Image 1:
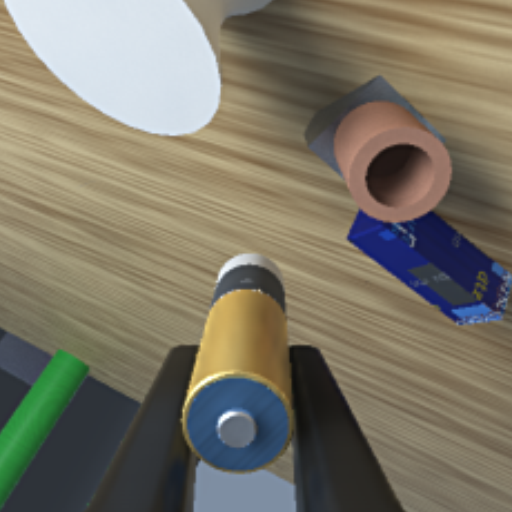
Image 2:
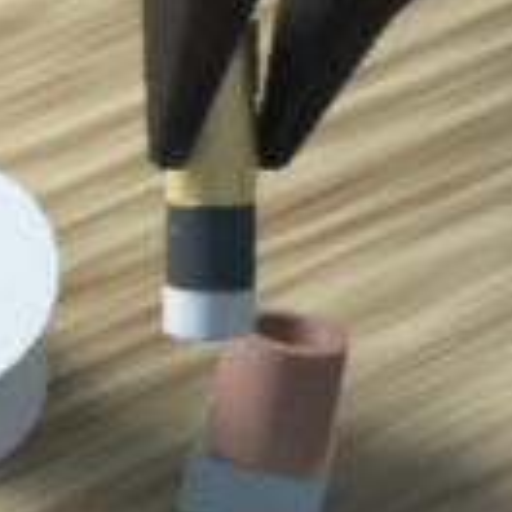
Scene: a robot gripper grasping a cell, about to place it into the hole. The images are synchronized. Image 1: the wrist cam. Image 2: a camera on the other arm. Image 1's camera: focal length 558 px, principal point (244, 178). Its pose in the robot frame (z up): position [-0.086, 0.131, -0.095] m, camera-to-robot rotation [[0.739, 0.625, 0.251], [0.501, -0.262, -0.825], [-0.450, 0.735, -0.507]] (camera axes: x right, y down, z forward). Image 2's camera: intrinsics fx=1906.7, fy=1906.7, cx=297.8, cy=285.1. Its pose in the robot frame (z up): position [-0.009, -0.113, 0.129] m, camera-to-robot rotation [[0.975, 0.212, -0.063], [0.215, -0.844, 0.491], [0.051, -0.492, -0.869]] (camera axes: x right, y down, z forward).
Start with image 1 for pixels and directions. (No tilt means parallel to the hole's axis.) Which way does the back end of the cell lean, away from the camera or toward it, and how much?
Toward the camera, 12 degrees.

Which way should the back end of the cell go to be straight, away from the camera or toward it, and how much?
Away from the camera, 12 degrees.

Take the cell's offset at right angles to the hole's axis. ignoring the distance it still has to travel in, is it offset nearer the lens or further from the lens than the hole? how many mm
further from the lens, 10.1 mm
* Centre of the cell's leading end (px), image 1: (250, 284)
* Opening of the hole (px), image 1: (400, 176)
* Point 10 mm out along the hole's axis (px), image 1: (412, 194)
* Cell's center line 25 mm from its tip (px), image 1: (245, 336)
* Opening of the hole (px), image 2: (289, 330)
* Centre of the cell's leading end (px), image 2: (209, 332)
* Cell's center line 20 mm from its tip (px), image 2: (211, 207)
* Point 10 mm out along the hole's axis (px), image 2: (299, 278)
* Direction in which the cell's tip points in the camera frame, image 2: [-0.02, 0.98, 0.18]
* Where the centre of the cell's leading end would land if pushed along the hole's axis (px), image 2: (198, 391)
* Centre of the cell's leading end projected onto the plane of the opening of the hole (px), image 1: (250, 260)

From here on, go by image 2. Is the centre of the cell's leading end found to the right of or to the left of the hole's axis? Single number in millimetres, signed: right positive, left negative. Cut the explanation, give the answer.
-13.1

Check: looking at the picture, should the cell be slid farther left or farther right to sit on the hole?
Farther right

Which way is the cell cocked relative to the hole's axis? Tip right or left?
Right

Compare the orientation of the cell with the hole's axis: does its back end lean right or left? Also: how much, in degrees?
9 degrees left
